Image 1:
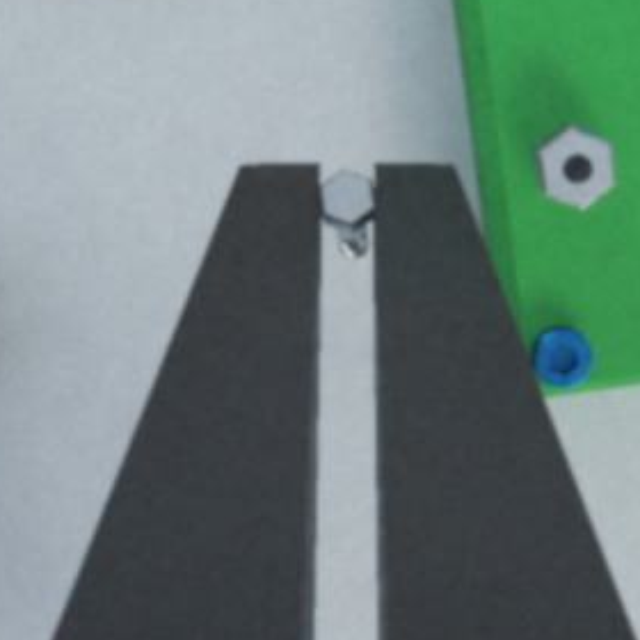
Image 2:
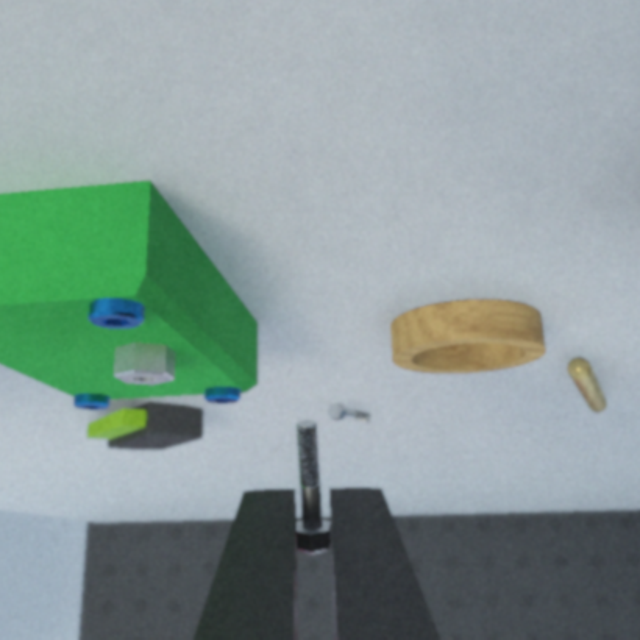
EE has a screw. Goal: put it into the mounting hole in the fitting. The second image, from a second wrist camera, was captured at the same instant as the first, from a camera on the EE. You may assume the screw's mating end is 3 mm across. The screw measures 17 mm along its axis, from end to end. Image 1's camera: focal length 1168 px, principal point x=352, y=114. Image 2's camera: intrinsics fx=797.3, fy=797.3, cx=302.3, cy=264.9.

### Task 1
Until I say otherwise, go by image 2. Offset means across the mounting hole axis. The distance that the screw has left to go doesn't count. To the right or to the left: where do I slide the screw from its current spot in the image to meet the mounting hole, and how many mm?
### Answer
To the left, 22.9 mm
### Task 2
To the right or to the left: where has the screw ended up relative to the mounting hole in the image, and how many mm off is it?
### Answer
To the right, 22.9 mm
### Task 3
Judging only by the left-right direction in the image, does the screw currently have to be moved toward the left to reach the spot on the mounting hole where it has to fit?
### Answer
Yes
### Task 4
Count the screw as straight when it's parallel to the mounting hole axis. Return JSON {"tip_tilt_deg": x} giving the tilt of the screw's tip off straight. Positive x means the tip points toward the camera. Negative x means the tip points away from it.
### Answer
{"tip_tilt_deg": 26}
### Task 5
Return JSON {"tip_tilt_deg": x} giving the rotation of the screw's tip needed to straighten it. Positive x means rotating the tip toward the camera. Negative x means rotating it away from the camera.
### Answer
{"tip_tilt_deg": -26}
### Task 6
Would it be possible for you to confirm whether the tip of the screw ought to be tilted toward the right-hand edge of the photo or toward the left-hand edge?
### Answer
It ought to be tilted toward the right-hand edge.
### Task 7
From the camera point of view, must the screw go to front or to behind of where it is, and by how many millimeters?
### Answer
To behind, 9.2 mm
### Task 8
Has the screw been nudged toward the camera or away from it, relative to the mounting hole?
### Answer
Toward it
